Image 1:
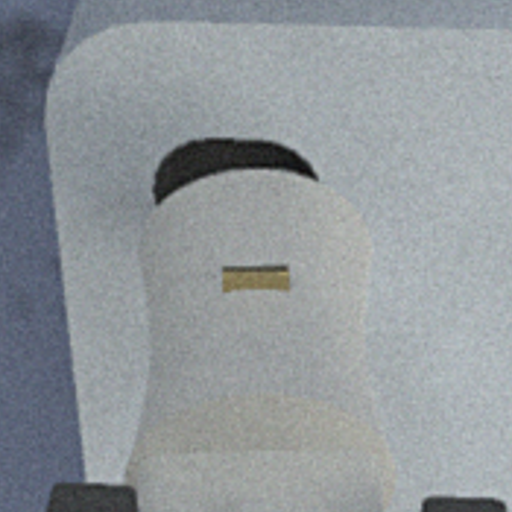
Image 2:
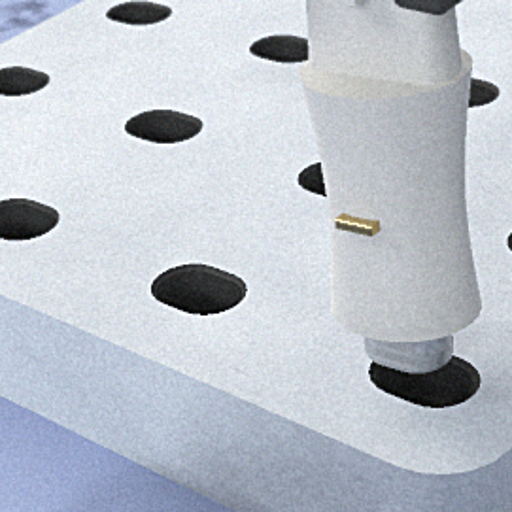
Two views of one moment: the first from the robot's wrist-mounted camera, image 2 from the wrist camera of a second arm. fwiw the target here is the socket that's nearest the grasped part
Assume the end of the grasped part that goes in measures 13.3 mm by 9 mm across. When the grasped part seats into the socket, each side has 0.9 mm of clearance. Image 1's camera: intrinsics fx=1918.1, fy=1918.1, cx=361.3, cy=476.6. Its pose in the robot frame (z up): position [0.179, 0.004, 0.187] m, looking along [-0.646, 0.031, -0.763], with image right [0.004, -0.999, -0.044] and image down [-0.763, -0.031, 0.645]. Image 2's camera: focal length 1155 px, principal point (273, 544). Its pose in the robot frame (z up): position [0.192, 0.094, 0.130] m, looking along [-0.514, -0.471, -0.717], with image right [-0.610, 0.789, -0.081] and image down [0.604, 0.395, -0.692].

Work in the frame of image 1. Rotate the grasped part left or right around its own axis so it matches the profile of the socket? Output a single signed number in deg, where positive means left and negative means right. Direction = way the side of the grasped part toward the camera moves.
0.4
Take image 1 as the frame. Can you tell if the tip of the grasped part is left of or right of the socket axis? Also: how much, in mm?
right, 2 mm
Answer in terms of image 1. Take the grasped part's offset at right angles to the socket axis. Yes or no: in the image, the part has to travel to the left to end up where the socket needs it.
Yes
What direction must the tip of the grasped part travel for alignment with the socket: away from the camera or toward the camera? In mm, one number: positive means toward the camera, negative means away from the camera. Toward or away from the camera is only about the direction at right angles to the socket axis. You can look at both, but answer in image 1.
-1
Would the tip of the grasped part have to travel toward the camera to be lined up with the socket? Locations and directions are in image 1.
no
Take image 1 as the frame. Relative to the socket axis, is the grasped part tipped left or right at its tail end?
right
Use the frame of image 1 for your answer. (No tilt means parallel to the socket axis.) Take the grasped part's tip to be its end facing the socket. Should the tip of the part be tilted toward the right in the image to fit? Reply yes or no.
yes
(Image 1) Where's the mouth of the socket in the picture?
(237, 193)
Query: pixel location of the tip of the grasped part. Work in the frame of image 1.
(254, 207)
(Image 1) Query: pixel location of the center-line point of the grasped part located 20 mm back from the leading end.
(257, 330)
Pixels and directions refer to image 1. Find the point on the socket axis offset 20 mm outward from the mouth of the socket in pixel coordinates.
(216, 311)
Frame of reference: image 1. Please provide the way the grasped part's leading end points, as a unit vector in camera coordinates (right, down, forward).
[-0.05, -0.65, 0.75]
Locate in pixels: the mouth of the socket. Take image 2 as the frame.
(424, 375)
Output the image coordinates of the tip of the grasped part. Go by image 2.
(409, 352)
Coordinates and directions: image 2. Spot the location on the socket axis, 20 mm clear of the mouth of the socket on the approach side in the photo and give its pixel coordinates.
(426, 255)
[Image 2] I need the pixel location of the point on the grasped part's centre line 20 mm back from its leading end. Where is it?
(397, 224)
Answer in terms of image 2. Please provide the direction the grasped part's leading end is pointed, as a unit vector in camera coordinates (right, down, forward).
[0.15, 0.73, 0.66]
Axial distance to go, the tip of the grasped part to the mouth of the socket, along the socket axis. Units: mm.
4 mm
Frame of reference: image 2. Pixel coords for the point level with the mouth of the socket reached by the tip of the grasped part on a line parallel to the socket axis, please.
(409, 373)
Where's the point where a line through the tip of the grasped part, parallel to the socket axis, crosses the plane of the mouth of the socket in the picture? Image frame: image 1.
(257, 186)
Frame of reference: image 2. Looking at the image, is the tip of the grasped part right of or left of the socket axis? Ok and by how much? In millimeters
left, 2 mm
